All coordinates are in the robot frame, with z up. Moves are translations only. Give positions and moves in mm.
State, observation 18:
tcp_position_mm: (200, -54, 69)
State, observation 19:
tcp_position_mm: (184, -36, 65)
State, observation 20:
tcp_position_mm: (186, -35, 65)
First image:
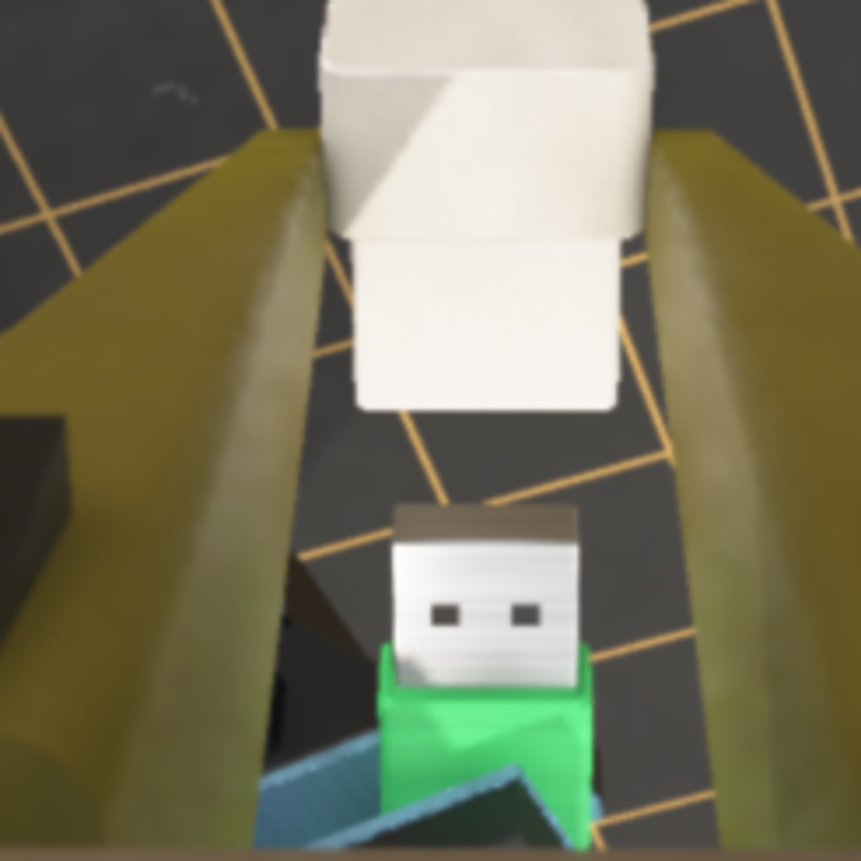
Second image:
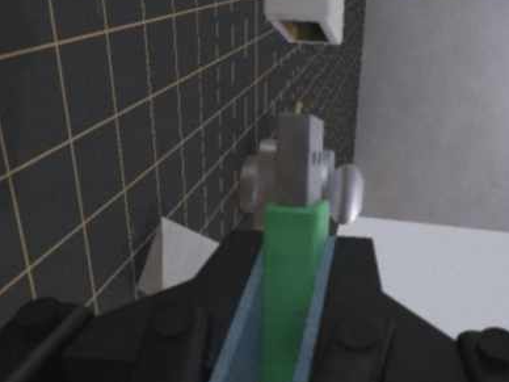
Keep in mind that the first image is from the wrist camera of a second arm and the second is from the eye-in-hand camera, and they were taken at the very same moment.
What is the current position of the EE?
(186, -35, 65)
